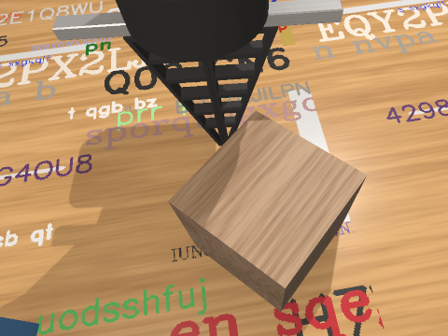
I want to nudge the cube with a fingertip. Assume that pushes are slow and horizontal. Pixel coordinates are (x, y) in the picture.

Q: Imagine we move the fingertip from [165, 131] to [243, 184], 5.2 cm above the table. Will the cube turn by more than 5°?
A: No
